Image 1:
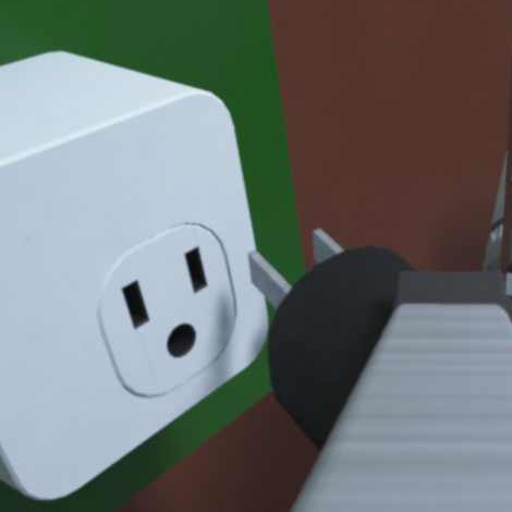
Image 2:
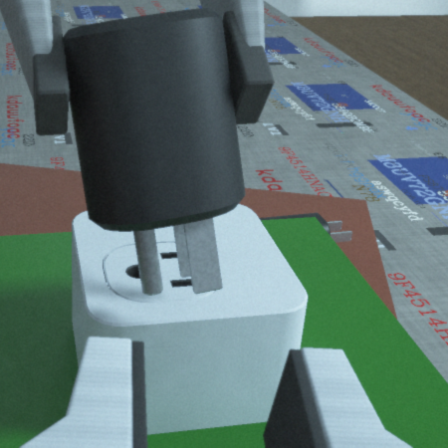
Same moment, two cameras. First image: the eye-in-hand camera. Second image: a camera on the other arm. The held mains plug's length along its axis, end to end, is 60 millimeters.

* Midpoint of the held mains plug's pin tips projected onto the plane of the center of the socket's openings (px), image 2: (177, 316)
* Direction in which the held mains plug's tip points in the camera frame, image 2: [0.15, 0.98, 0.12]
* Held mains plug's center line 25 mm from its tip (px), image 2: (162, 178)
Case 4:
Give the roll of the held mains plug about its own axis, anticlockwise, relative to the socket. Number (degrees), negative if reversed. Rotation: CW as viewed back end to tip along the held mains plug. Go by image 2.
1
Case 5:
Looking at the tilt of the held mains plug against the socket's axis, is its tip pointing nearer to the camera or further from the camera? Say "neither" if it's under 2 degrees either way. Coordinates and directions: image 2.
Nearer
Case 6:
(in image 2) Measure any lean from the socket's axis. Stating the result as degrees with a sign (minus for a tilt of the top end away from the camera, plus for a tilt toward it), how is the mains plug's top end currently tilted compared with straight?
-16°
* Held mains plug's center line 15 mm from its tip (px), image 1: (331, 322)
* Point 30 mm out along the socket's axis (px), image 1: (309, 373)
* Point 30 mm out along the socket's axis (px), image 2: (166, 162)
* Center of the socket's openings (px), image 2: (161, 269)
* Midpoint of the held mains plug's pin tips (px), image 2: (178, 287)
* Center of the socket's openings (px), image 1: (174, 312)
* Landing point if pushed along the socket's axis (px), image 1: (254, 264)
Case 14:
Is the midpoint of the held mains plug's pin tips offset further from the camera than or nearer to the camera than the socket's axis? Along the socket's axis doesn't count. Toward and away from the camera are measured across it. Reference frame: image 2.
Nearer
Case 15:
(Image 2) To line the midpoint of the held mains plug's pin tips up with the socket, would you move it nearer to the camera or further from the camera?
Further
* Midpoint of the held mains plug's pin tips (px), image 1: (286, 277)
